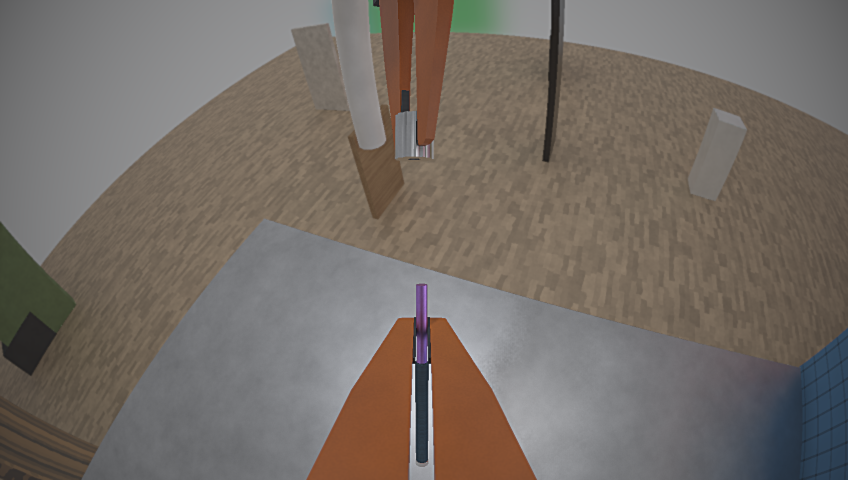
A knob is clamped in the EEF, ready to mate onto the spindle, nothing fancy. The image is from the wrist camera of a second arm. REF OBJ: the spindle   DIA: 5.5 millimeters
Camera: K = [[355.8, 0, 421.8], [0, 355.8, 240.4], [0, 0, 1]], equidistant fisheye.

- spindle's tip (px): (421, 284)
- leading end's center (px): (414, 159)
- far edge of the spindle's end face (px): (421, 283)
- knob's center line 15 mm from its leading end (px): (414, 128)
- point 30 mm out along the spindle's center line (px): (421, 221)
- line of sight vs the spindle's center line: 78.1°
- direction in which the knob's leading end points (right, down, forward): [0.00, 1.00, 0.08]
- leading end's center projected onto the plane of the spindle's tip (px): (414, 284)

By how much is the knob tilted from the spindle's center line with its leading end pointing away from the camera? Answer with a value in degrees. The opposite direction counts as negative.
0.0

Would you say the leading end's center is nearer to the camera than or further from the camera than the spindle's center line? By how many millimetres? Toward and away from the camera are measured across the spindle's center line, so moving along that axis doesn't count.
Can't tell exactly from this view: somewhere between 1.0 mm nearer and 9.0 mm further. A closer look or another angle would help.
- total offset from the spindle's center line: 3.7 mm
